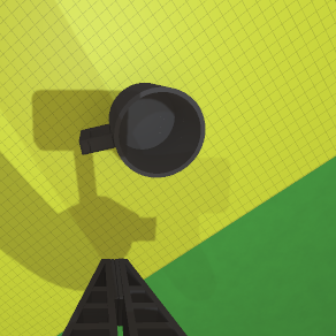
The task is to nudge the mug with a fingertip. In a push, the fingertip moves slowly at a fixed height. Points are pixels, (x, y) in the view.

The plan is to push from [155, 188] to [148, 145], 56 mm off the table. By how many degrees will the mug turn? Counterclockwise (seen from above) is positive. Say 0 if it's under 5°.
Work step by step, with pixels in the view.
In the view, it goes mostly up.
The center of mass is at [142, 125]. Projected to the push's height, it's at [145, 129].
The push's line passes through the center of mass.
Pushing up, through the center of mass, slides it with almost no turn.
Answer: 0
